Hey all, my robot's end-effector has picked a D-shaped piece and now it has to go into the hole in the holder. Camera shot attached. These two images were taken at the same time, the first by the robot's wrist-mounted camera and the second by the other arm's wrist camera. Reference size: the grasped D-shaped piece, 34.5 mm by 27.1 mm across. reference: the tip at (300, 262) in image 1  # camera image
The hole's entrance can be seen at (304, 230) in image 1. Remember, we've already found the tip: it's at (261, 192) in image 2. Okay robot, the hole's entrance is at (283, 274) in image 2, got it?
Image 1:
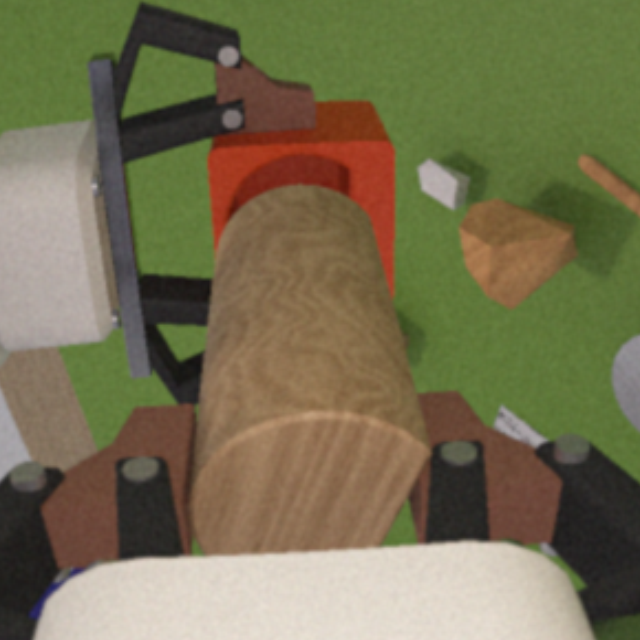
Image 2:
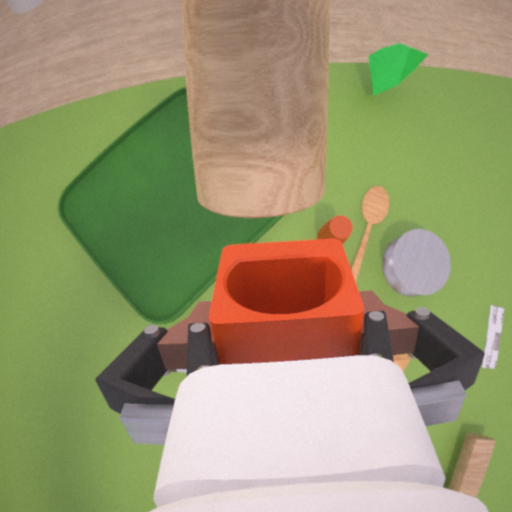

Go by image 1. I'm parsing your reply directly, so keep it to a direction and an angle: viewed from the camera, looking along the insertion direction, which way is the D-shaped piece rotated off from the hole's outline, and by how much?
clockwise 21°

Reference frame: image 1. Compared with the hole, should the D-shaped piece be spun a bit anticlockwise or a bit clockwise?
anticlockwise

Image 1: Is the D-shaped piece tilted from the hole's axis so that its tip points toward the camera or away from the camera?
toward

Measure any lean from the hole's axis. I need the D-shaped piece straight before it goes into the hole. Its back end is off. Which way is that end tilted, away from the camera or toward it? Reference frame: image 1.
Away from the camera.

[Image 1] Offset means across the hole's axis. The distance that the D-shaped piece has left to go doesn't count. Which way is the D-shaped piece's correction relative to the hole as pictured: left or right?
Right

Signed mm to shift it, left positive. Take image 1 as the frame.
-1 mm

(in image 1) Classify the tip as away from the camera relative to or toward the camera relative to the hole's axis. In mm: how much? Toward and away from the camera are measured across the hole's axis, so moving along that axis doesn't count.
5 mm toward

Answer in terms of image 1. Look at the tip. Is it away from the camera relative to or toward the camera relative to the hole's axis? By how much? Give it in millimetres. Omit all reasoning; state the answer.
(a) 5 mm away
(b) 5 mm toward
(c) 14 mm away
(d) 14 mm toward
b

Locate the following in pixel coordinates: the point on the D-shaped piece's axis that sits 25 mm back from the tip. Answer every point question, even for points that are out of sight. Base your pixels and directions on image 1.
(305, 324)

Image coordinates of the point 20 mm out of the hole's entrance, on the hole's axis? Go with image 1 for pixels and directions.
(307, 265)

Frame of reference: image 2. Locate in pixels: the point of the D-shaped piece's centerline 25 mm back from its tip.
(257, 100)

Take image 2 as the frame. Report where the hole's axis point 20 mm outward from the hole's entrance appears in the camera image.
(280, 216)

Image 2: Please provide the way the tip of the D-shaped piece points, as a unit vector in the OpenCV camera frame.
[0.00, 0.82, 0.57]

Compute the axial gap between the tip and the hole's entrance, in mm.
28

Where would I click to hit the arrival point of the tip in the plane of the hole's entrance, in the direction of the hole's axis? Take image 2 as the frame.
(268, 278)

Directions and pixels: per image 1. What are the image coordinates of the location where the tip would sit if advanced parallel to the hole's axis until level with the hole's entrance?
(296, 212)
